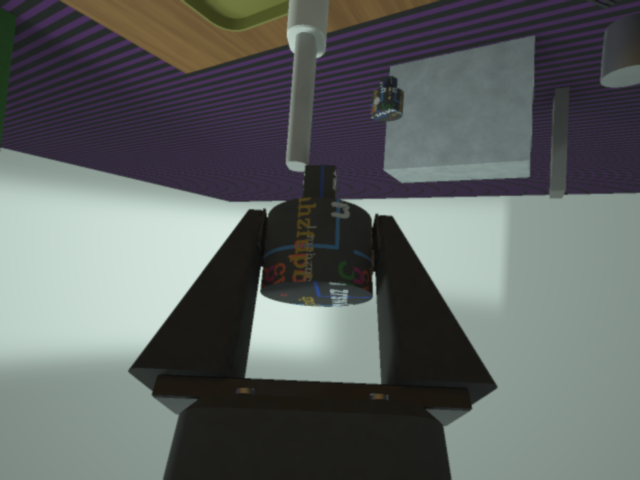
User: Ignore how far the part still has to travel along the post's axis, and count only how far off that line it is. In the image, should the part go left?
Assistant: Yes

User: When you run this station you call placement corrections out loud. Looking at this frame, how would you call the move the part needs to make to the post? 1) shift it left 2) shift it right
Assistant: 1

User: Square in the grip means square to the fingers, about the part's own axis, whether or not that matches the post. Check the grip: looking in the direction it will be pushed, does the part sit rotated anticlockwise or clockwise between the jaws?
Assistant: It sits rotated anticlockwise between the jaws.

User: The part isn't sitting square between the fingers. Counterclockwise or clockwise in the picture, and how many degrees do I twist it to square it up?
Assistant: Clockwise, 4.5°

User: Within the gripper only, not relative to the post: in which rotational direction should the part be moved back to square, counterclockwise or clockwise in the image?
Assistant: Clockwise

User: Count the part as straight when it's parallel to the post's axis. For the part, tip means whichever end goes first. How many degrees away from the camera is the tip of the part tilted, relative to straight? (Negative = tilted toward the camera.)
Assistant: 18.0°

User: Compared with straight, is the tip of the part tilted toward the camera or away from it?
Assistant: The tip is tilted 18.0° away from the camera.
